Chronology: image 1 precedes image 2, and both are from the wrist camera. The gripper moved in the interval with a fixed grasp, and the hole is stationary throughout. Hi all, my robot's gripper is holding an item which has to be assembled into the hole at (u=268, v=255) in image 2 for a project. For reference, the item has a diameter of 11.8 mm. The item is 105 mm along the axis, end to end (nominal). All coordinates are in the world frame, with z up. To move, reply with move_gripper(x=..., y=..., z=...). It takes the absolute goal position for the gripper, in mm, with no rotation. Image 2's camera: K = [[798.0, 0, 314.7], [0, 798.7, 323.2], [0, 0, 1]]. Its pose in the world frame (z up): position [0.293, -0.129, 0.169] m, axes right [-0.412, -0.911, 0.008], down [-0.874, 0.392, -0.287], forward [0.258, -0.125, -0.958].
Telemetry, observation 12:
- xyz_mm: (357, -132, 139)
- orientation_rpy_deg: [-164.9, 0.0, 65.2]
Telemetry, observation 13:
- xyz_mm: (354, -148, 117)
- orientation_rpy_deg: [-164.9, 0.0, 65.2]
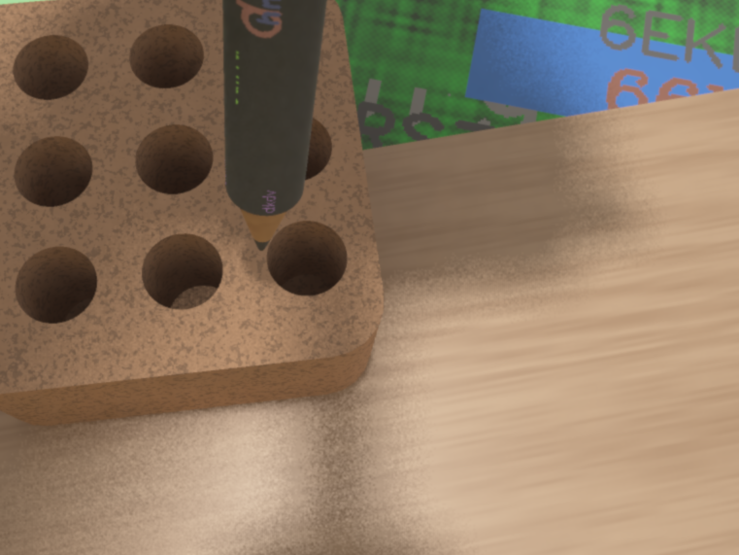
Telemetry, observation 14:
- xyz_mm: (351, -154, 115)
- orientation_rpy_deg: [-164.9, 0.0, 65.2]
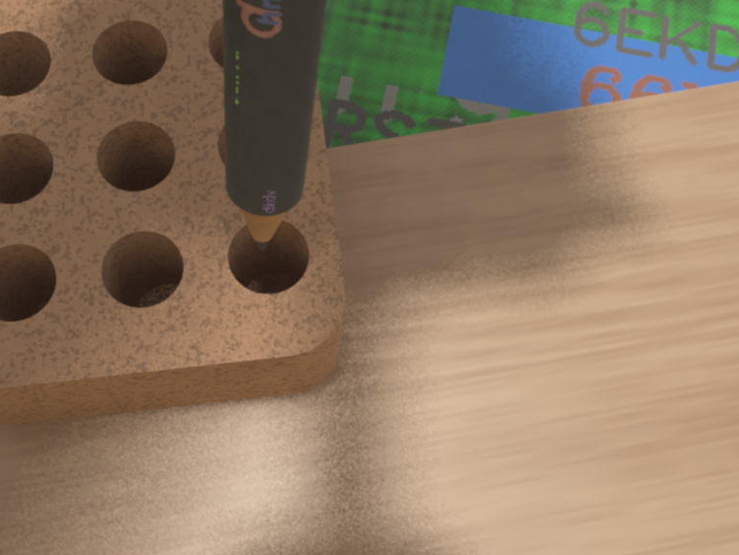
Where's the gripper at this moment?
(351, -154, 115)
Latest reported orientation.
[-164.9, 0.0, 65.2]
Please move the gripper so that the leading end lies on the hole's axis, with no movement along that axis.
move_gripper(x=353, y=-156, z=115)
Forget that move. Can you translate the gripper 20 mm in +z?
move_gripper(x=351, y=-154, z=135)
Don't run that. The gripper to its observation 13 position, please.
move_gripper(x=354, y=-148, z=117)
